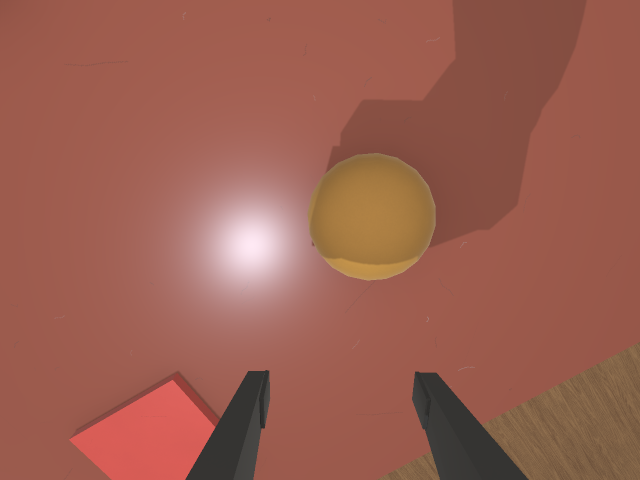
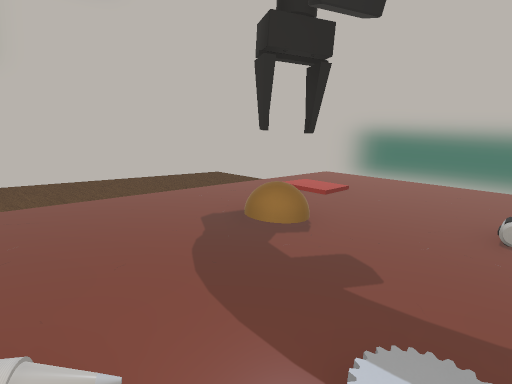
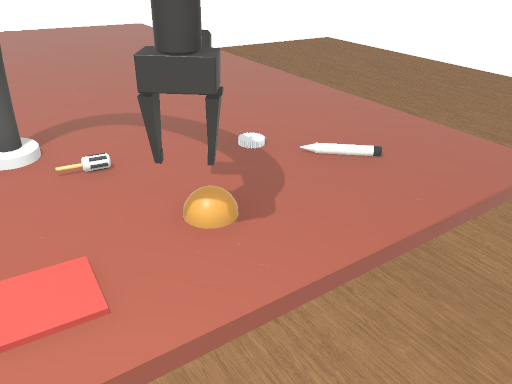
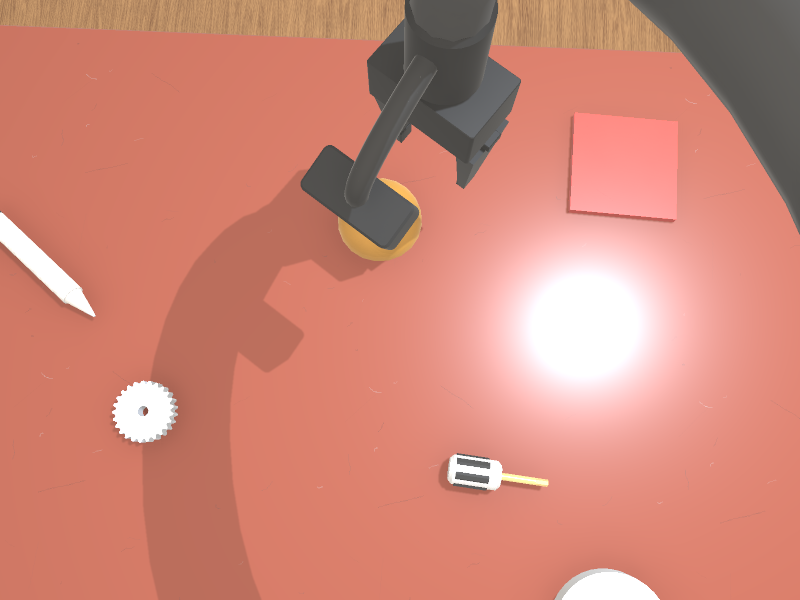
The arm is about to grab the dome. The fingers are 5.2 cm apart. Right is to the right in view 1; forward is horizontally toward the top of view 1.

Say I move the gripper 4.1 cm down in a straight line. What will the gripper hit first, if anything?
Nothing
